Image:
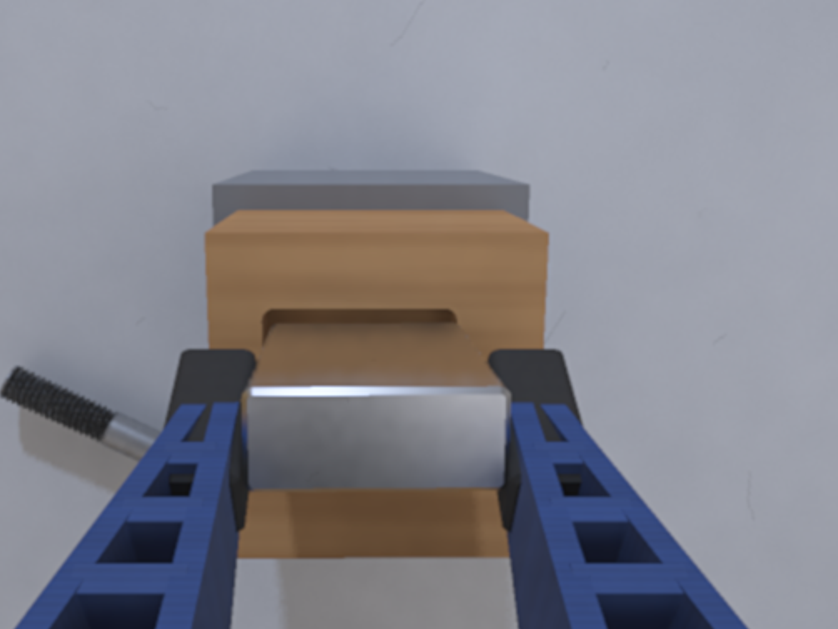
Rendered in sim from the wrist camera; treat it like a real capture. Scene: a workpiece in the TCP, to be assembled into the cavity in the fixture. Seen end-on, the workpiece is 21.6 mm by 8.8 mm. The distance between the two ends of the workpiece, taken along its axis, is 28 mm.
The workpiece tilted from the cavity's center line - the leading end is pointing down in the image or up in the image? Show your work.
Leading end at [365, 360]
20 mm back along its center line: [372, 411]
If it were straight, that would be at [369, 418]
The difference has a component of 7.2 px up in the image
At about 10.56 px/mm, that's 7.2 / 10.56 = 0.7 mm
Its rear end leans asin(0.7 / 20) = 2° that way, so its leading end points down in the image
Final answer: Down
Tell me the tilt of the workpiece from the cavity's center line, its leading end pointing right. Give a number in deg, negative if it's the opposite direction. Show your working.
Leading end at [365, 360]
20 mm back along its center line: [372, 411]
If it were straight, that would be at [369, 418]
The difference has a component of 3.0 px right
At about 11.09 px/mm, that's 3.0 / 11.09 = 0.3 mm
Its rear end leans asin(0.3 / 20) = 1° that way, so its leading end points left
Final answer: -1
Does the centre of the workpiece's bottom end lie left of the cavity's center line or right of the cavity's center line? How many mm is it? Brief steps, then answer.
Leading end at [365, 360], cavity at [359, 349]
Gap along the axis ≈ 2.5 mm
Pushed straight in, it lands at [365, 354]
Its miss has a component of 6.1 px right
Scale that way ≈ 8.58 px/mm
Offset = 6.1 / 8.58 = 0.7 mm
Final answer: Right, 0.7 mm
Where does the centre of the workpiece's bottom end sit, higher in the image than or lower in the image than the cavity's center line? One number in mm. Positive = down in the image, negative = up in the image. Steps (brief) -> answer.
Leading end at [365, 360], cavity at [359, 349]
Gap along the axis ≈ 2.5 mm
Pushed straight in, it lands at [365, 354]
Its miss has a component of 5.1 px down in the image
Scale that way ≈ 8.31 px/mm
Offset = 5.1 / 8.31 = 0.6 mm
Final answer: 0.6
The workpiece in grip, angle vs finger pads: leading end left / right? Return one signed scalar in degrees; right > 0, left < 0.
-1
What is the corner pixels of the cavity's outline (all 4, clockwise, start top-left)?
[261, 308], [457, 308], [455, 390], [263, 390]
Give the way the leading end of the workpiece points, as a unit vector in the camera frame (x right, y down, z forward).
[-0.02, -0.17, 0.98]
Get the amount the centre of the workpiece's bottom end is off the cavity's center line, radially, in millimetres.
0.9 mm
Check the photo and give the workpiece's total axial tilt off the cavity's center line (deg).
2 deg
